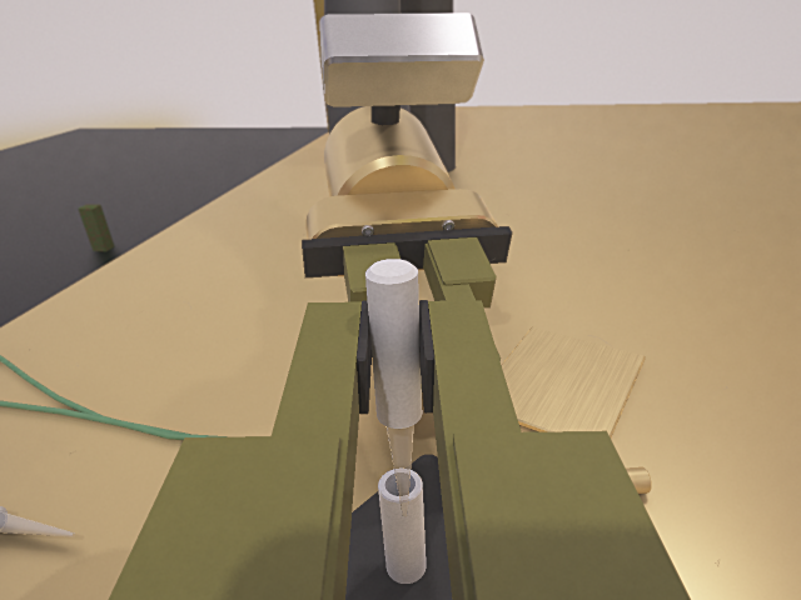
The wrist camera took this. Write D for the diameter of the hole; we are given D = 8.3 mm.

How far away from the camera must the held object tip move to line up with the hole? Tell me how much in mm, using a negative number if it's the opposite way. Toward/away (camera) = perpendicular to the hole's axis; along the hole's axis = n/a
+14.7
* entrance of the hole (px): (400, 483)
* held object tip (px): (405, 514)
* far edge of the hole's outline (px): (399, 472)
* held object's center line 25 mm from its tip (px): (400, 436)
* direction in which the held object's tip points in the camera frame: [0.04, 0.88, 0.47]
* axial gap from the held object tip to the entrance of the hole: 5.5 mm
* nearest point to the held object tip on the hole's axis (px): (399, 469)
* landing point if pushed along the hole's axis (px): (406, 529)
